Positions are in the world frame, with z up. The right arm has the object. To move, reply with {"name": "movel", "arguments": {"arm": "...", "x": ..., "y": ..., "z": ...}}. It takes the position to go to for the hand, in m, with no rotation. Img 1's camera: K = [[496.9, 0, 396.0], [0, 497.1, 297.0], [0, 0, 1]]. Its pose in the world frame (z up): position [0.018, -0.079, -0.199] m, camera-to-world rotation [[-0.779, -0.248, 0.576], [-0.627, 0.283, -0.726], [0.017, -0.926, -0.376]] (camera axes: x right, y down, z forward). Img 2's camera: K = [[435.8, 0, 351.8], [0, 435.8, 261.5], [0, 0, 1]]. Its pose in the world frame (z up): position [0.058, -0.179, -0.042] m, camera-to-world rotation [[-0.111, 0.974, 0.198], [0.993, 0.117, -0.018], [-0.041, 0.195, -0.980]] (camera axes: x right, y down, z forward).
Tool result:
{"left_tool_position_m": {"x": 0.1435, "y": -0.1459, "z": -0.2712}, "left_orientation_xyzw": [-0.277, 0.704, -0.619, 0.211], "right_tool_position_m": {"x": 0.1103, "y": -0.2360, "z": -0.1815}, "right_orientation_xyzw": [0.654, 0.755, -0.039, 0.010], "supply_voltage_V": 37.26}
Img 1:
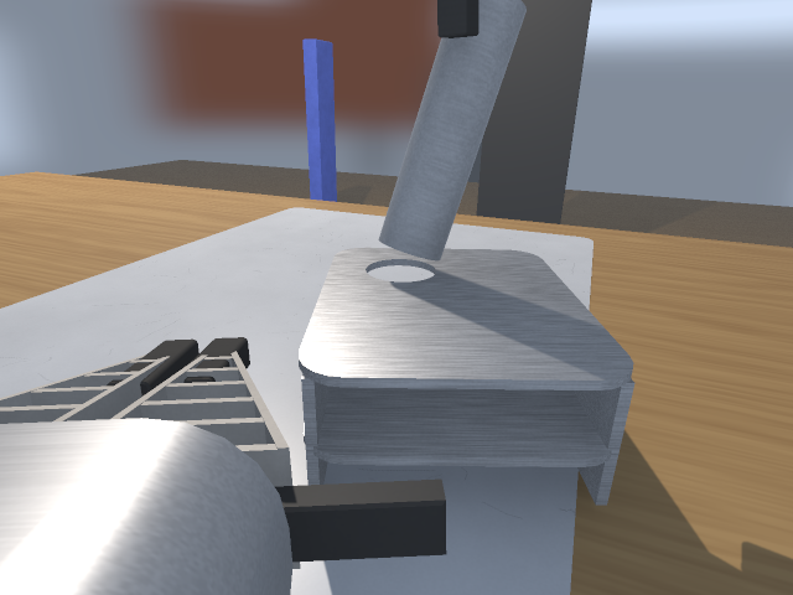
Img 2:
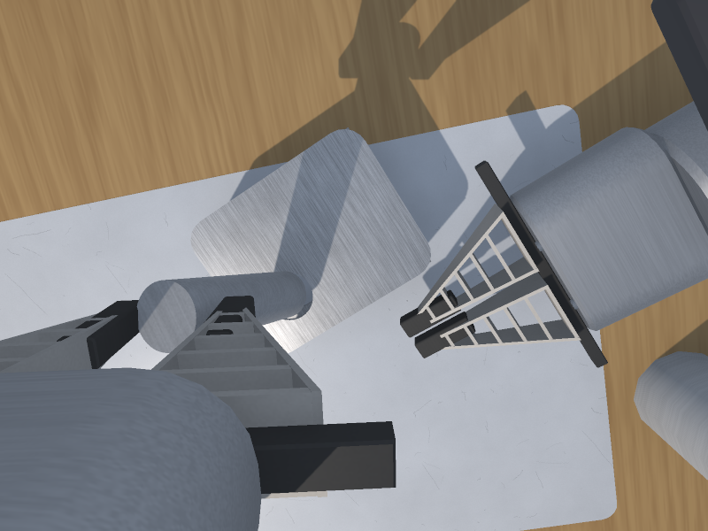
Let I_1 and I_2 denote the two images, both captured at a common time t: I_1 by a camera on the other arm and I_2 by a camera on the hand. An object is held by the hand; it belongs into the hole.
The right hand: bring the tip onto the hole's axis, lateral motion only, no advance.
{"name": "movel", "arguments": {"arm": "right", "x": 0.1137, "y": -0.2356, "z": -0.1815}}
